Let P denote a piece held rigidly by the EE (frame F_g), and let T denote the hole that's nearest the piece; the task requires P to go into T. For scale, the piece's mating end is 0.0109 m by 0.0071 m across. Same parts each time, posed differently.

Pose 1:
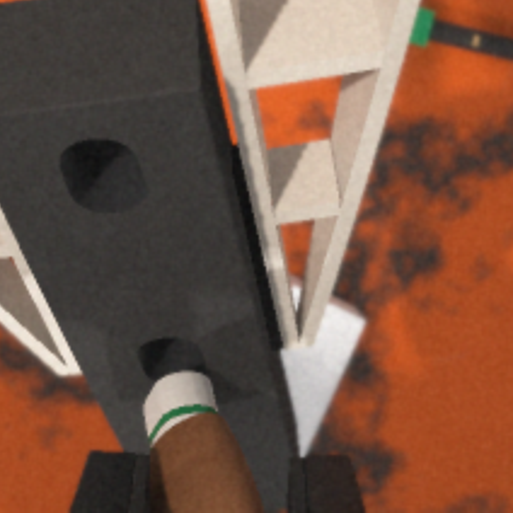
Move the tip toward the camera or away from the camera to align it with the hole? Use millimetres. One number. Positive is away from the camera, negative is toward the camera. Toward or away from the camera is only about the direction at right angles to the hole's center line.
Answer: -4.1

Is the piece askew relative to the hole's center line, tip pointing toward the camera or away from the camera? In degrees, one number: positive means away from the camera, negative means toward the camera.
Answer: 1.2

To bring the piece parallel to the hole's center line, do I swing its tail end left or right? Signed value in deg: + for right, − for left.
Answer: -7.8

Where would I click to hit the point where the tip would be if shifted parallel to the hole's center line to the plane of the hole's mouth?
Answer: [175, 378]

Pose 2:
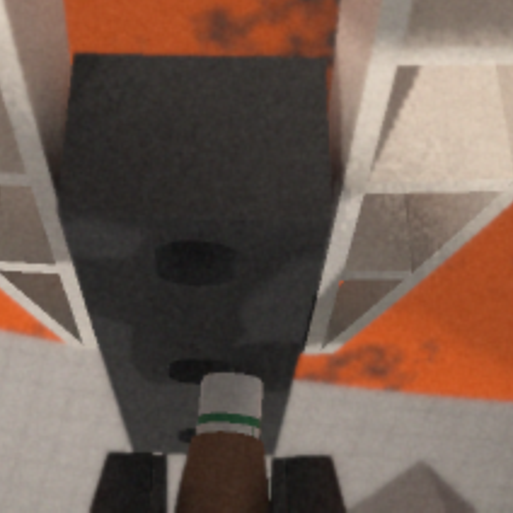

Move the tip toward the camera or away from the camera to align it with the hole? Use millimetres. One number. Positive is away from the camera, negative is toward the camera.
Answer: 0.0

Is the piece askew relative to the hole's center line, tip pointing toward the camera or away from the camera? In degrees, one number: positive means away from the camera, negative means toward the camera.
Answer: -2.2

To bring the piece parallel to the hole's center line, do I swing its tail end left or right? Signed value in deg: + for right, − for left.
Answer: 3.2

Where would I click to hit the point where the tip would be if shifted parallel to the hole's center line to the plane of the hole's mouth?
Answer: [232, 372]

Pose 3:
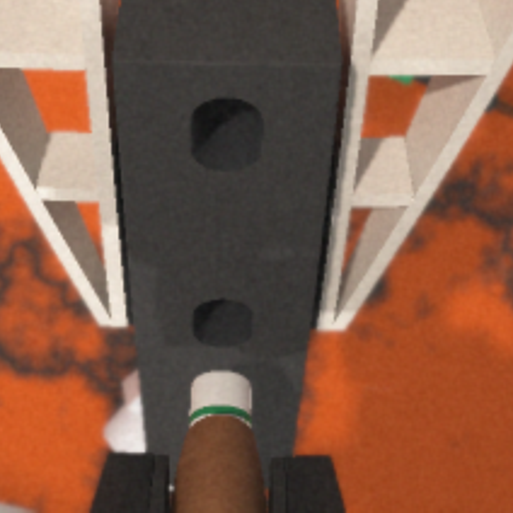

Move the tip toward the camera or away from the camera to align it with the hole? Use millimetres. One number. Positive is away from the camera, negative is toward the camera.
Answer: 0.0

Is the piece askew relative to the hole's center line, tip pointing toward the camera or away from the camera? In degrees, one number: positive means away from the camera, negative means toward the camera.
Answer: 0.0

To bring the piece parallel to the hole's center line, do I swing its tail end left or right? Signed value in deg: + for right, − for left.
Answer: 0.0

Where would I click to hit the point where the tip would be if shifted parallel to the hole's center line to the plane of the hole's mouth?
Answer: [222, 324]

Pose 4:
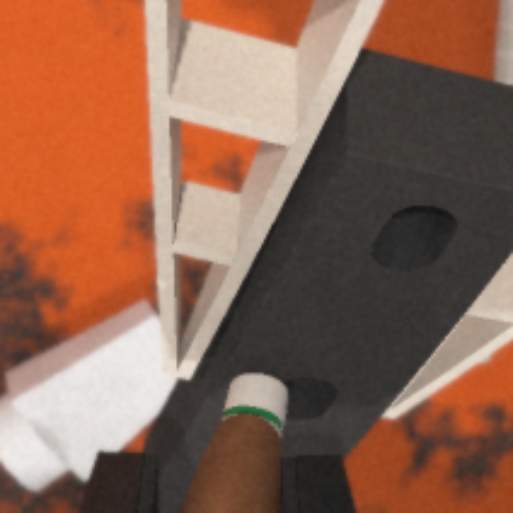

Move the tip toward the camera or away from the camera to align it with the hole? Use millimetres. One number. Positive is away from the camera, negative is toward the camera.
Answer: 6.0

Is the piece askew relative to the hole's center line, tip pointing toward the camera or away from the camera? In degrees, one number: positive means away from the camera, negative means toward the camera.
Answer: 1.6

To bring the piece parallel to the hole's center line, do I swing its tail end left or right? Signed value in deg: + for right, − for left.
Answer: 6.6

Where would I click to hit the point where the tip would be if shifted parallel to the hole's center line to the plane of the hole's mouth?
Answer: [260, 373]

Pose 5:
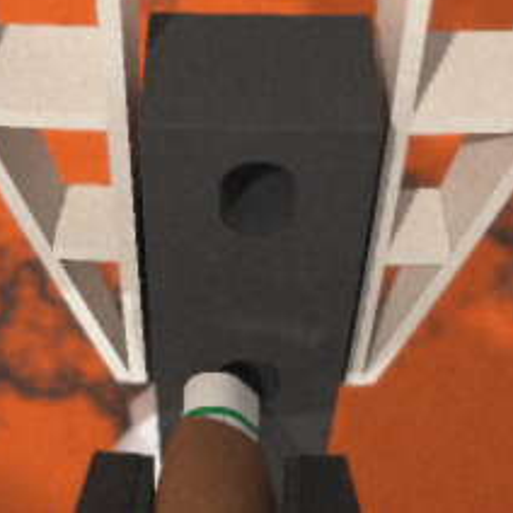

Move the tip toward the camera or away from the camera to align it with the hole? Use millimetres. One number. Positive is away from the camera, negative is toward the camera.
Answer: -0.7

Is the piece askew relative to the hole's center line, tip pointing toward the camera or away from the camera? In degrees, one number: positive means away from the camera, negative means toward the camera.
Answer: 0.1

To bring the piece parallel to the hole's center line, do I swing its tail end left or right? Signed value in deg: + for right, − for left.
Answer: 0.1

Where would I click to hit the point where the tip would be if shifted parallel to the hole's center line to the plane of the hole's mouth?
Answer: [222, 385]

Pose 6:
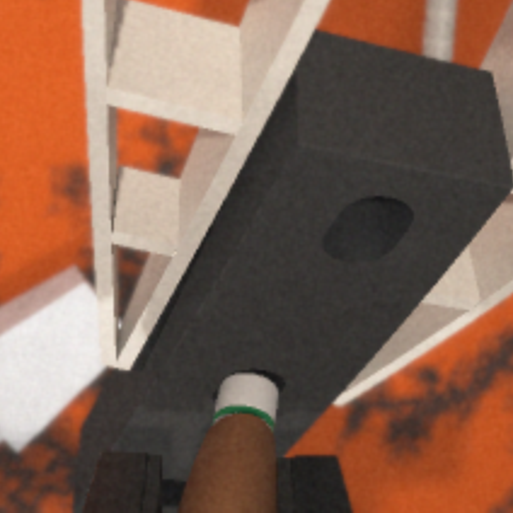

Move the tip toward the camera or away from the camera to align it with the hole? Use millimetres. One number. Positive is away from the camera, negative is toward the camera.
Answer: 0.0

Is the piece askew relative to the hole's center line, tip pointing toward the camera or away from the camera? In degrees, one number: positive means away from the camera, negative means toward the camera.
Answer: 5.4

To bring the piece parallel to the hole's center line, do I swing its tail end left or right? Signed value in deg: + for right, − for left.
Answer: 6.9

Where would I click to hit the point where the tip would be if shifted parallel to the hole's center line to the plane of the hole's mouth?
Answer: [247, 390]

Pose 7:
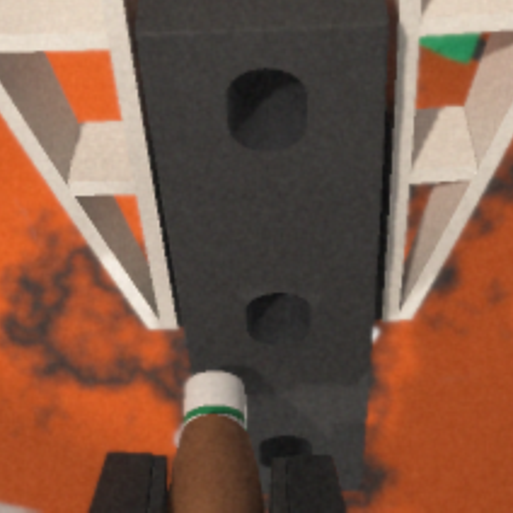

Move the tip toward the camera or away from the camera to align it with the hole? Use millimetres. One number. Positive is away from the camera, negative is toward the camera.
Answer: -9.7

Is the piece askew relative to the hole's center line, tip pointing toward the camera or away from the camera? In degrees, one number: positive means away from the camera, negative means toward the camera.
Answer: 0.6

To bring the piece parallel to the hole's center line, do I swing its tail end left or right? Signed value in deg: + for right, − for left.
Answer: -1.6

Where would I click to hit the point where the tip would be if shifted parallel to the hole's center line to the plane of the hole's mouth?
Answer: [216, 361]

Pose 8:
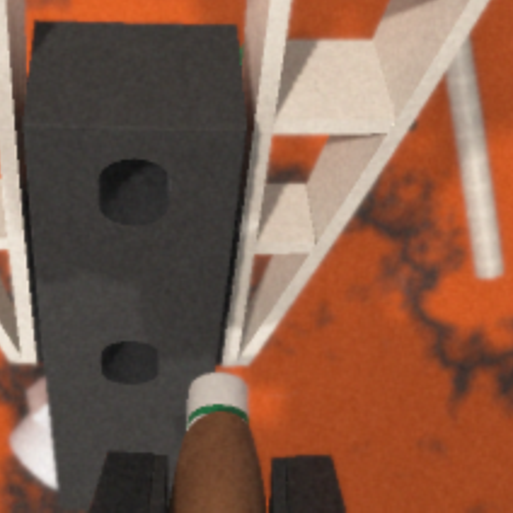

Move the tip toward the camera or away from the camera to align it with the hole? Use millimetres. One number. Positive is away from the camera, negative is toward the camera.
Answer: 5.9

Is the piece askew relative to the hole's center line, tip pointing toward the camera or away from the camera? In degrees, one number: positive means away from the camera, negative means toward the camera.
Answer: 4.9

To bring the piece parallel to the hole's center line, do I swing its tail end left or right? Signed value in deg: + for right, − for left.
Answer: 3.0

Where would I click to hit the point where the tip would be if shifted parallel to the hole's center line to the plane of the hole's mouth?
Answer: [214, 338]
